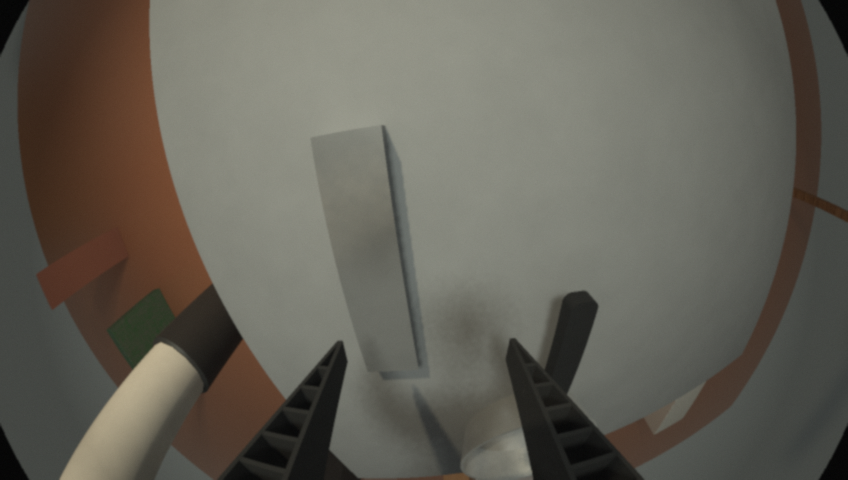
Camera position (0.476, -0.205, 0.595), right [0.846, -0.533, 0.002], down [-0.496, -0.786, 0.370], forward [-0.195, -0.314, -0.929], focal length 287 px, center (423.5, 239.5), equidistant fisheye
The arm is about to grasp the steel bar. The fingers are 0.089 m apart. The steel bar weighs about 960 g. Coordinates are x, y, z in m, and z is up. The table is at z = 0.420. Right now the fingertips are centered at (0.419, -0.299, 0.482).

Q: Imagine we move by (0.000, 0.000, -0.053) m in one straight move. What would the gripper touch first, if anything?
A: The steel bar

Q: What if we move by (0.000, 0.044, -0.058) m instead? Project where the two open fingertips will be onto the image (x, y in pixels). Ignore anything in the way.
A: (325, 248) and (458, 246)

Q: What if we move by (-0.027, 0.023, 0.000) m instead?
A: (286, 339) and (445, 345)
